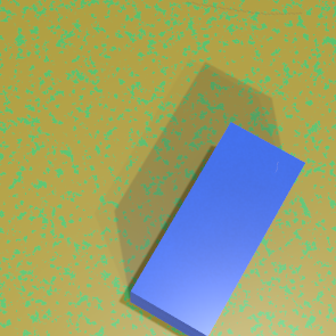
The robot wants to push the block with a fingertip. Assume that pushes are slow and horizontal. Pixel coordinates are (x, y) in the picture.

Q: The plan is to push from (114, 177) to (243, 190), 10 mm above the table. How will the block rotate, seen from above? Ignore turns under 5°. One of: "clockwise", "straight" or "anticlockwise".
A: clockwise
